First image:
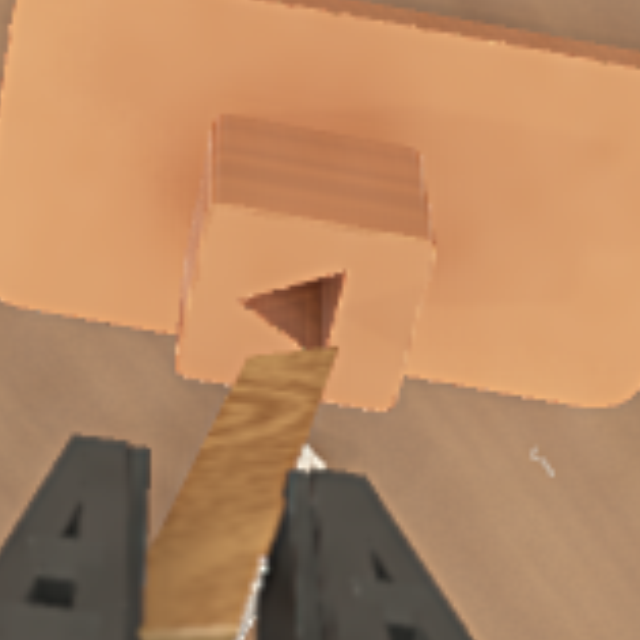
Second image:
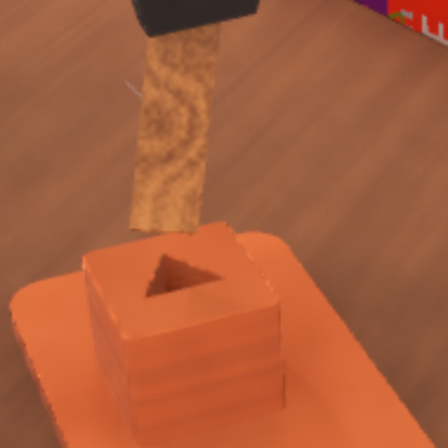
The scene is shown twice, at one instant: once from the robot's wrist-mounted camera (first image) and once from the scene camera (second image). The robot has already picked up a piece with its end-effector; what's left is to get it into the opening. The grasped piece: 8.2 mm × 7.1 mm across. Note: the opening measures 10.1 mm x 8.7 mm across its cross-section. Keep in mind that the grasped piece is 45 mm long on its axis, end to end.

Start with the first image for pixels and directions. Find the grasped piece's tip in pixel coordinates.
[298, 377]

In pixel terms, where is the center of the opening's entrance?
[303, 312]

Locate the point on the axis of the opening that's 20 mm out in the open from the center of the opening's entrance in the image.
[307, 476]

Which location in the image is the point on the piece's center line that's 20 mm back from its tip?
[256, 480]

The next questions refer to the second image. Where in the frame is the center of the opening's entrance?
[177, 275]

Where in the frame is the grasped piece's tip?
[159, 228]

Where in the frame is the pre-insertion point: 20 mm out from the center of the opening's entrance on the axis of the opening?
[161, 127]

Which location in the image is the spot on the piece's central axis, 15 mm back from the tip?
[172, 103]

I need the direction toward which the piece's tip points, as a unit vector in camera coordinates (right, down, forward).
[-0.11, 0.97, 0.23]

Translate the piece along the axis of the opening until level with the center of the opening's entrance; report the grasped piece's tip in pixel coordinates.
[165, 277]

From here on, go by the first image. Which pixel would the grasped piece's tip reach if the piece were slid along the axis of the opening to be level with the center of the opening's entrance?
[297, 325]

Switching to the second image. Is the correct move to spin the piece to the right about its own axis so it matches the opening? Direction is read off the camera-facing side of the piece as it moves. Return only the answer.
Yes

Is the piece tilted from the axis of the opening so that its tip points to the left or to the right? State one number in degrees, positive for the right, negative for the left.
-11.9

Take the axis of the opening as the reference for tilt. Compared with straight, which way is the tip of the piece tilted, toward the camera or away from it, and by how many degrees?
Toward the camera, 16.8°
